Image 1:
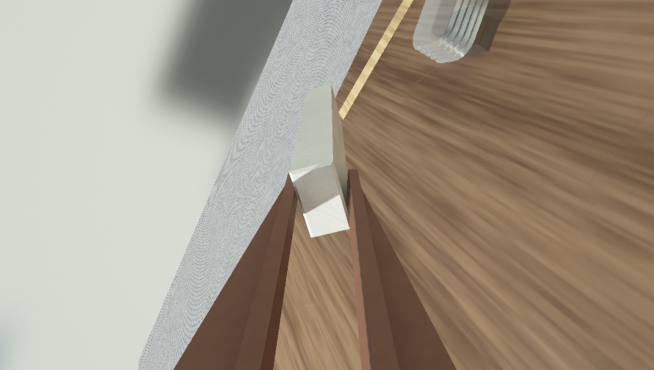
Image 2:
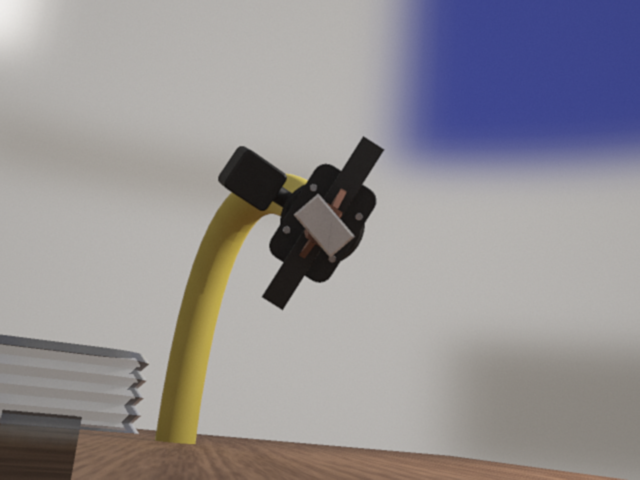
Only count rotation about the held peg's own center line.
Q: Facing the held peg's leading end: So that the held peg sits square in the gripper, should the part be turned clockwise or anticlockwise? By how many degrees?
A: Anticlockwise, 17.2 degrees

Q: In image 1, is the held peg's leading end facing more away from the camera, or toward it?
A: Away

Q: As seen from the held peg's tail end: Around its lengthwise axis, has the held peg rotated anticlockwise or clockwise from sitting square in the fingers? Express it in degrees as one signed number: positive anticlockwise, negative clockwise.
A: 17.2

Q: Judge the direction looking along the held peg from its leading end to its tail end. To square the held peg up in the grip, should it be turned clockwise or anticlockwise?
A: Anticlockwise

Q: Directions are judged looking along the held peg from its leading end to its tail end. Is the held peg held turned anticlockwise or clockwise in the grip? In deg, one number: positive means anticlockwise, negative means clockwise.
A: -17.2
